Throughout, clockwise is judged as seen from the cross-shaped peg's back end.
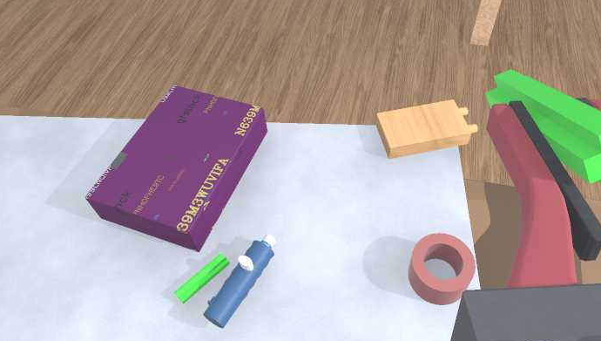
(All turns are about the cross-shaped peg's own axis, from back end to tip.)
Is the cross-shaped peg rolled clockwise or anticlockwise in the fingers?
Anticlockwise
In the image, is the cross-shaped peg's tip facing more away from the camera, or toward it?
Away
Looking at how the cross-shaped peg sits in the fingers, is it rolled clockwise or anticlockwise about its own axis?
Anticlockwise
